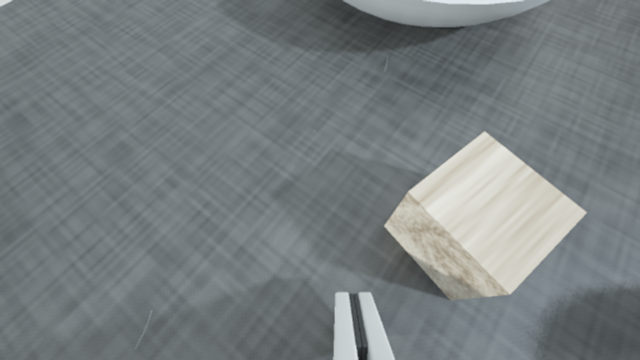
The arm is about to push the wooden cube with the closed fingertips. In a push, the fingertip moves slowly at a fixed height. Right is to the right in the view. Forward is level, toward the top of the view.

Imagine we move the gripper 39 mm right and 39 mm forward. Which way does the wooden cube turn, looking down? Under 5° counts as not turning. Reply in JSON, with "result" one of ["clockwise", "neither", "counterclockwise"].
{"result": "clockwise"}
